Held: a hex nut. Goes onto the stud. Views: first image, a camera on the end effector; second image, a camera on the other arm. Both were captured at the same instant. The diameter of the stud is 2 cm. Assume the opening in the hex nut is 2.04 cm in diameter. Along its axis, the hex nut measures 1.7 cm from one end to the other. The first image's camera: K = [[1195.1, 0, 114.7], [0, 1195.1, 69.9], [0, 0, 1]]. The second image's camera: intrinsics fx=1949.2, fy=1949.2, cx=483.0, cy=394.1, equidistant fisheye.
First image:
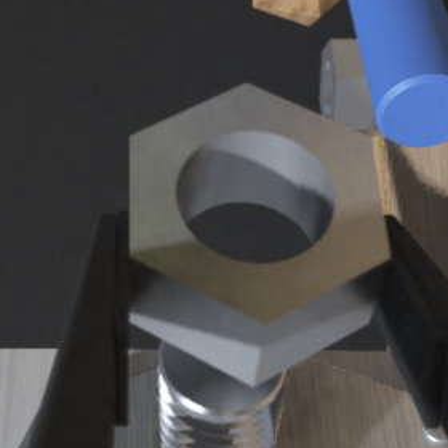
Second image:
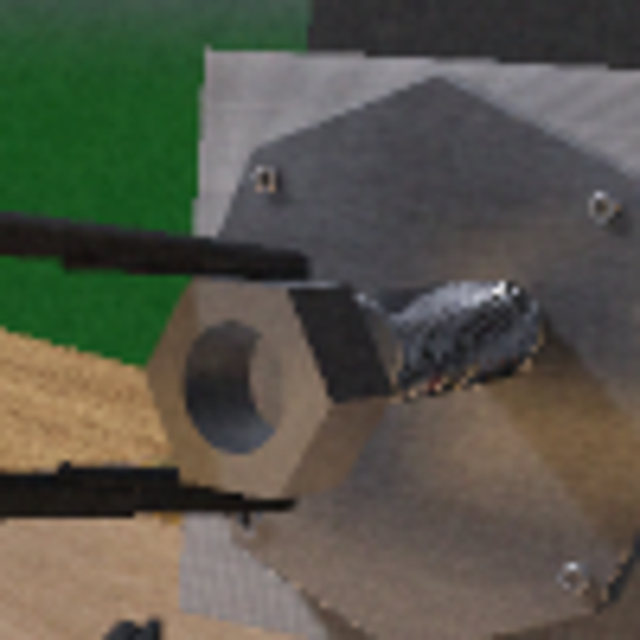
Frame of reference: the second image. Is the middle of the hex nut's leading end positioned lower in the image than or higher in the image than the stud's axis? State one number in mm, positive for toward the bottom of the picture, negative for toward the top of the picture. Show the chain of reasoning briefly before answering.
Leading end at (300, 378), stud at (348, 354)
Gap along the axis ≈ 19.8 mm
Pushed straight on, it lands at (360, 368)
Its miss has a component of 15.7 px toward the bottom of the picture
Scale that way ≈ 5.94 px/mm
Offset = 15.7 / 5.94 = 2.6 mm
Answer: +2.6

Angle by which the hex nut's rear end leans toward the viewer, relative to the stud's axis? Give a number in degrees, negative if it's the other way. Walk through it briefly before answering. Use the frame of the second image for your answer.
If it were straight, the hex nut would be seen about 32° from end-on
It's seen about 37° from end-on
Its rear end leans 37 - 32 = 5° away from the viewer, so its leading end points toward the viewer
Answer: -5

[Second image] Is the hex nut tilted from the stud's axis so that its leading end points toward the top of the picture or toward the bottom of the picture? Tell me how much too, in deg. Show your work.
Leading end at (300, 378)
10 mm back along its center line: (261, 384)
If it were straight, that would be at (266, 384)
The difference has a component of 1.6 px toward the top of the picture
At about 6.45 px/mm, that's 1.6 / 6.45 = 0.2 mm
Its rear end leans asin(0.2 / 10) = 1° that way, so its leading end points toward the bottom of the picture
Answer: down, 1 degree
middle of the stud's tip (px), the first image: (222, 356)
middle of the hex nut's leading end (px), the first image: (244, 263)
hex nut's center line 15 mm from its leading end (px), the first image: (253, 203)
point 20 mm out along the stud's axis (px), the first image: (230, 276)
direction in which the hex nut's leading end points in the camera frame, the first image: [0.01, 0.64, 0.77]
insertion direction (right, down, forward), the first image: [0.01, 0.72, 0.70]
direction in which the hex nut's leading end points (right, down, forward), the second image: [0.52, -0.09, 0.85]
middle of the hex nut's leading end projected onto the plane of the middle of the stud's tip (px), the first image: (235, 342)

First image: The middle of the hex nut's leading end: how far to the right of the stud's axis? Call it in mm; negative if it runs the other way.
+1.7

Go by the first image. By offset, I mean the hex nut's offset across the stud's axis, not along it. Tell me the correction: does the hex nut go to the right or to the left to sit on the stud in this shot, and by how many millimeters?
To the left, 1.7 millimeters
